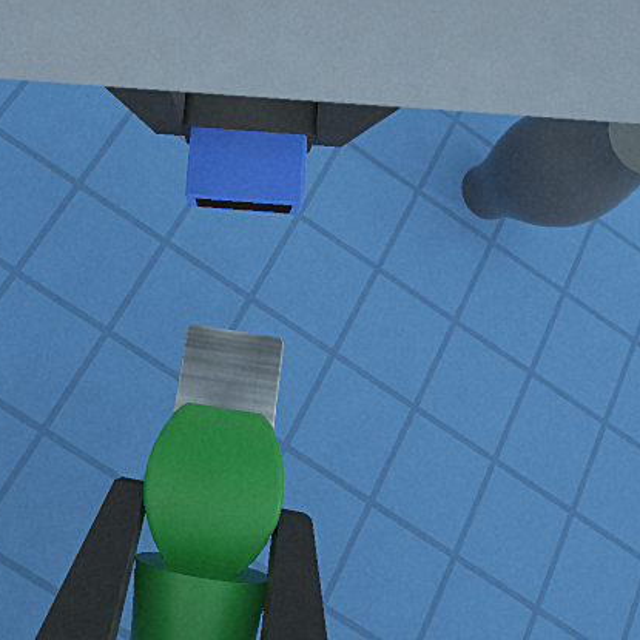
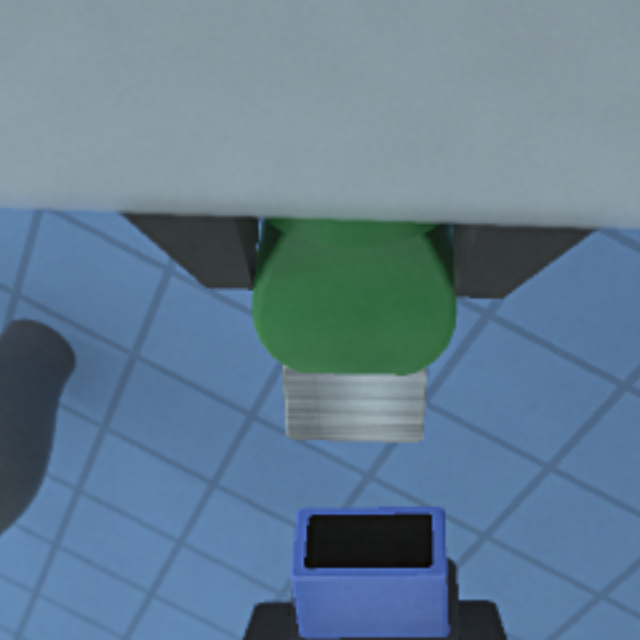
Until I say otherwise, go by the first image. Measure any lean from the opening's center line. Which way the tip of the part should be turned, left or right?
It should be turned to the left.
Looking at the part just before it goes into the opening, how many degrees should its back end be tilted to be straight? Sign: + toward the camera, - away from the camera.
-8°
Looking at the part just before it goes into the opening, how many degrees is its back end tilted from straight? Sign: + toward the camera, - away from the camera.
+8°
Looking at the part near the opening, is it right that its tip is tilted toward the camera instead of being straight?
No
